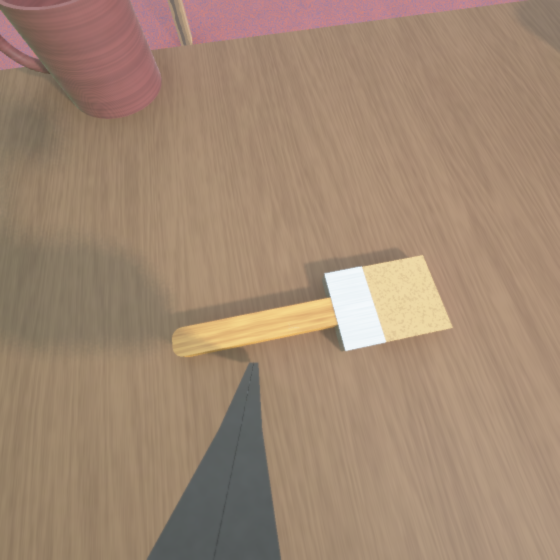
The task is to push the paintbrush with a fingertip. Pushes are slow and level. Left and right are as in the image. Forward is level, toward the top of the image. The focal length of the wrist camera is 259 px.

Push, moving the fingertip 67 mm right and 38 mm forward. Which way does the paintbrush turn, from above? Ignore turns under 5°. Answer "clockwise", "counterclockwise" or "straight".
straight

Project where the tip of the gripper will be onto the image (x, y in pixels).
(354, 307)
